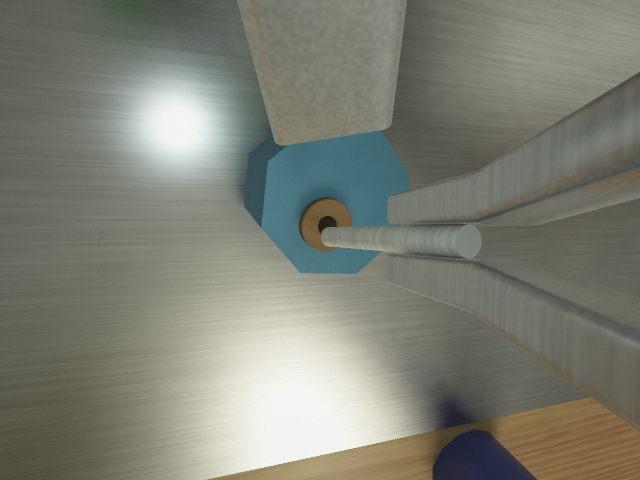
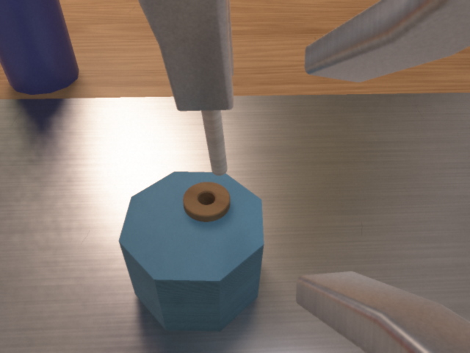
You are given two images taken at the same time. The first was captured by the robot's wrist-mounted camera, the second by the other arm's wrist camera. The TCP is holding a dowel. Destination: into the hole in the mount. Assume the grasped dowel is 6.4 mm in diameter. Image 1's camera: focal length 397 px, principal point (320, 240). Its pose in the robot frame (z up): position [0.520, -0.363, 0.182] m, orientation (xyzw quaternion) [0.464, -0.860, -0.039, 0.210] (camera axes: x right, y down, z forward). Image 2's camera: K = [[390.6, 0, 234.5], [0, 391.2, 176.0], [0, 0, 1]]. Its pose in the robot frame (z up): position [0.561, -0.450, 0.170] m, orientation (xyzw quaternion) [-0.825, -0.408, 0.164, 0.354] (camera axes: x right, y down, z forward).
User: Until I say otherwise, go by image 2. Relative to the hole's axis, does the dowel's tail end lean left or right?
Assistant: left
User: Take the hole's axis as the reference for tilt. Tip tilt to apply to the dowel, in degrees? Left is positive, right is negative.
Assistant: +4°
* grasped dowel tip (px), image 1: (329, 236)
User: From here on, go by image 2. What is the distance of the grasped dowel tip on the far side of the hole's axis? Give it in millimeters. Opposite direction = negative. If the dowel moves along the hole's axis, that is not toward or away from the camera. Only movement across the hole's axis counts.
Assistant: -0.5
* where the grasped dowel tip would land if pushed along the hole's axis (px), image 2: (219, 198)
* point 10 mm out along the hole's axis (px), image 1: (337, 232)
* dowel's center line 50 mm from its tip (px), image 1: (428, 240)
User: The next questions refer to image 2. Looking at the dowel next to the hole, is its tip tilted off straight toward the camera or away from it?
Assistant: Its tip is tilted off away from the camera.
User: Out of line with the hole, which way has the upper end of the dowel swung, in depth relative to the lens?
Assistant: Toward the lens
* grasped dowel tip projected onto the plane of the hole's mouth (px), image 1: (313, 224)
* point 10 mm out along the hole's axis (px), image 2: (205, 181)
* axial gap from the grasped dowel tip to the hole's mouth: 17.2 mm
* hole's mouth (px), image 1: (327, 225)
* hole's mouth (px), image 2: (206, 197)
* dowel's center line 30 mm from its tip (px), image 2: (212, 120)
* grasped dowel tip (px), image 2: (219, 169)
